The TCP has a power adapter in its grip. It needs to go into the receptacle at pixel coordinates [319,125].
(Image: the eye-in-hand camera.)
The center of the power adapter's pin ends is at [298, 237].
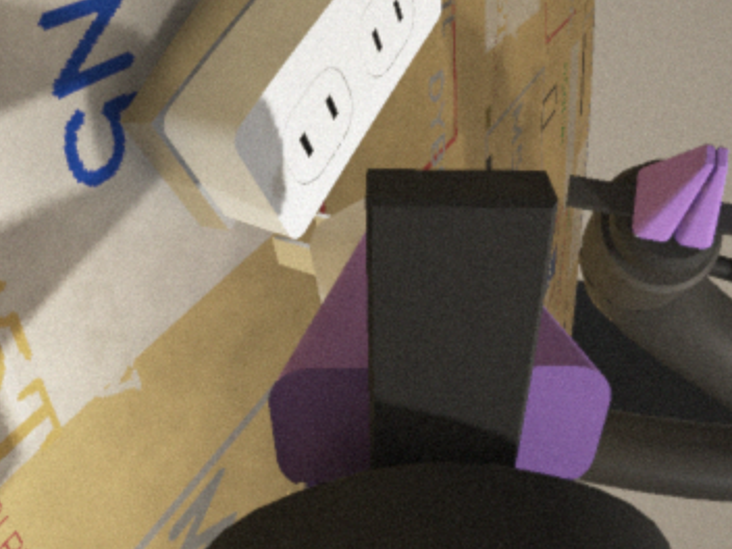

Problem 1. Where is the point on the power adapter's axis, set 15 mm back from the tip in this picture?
[344, 250]
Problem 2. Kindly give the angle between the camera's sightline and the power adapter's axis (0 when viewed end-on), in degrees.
42.4°
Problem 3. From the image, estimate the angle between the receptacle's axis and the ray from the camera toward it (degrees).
56.9°
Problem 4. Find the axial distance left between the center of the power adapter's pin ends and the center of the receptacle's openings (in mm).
10.1 mm
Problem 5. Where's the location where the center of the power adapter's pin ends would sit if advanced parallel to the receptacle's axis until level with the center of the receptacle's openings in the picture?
[263, 226]
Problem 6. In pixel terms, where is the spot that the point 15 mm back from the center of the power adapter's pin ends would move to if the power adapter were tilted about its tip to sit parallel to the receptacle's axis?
[353, 255]
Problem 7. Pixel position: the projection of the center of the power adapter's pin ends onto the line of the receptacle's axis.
[354, 133]
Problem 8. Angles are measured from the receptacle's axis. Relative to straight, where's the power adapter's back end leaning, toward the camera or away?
It's leaning toward the camera.
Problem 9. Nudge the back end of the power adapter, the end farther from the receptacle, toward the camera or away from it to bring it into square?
Away from it
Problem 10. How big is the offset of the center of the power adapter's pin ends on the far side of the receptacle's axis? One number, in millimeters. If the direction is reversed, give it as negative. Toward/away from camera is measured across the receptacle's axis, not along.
-11.6
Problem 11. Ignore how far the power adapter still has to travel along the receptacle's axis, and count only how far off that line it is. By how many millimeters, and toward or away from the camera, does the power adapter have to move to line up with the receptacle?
11.6 mm away from the camera.
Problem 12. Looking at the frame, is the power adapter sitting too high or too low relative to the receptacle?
Too low
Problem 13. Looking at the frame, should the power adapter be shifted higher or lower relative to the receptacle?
Higher
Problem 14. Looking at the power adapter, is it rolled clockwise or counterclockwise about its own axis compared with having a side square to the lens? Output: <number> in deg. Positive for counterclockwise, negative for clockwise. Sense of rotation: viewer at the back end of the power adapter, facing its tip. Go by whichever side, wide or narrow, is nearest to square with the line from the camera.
35.8
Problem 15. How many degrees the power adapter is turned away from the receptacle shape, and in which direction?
28.7° clockwise
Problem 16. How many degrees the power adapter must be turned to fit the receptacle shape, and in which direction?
28.7° counterclockwise
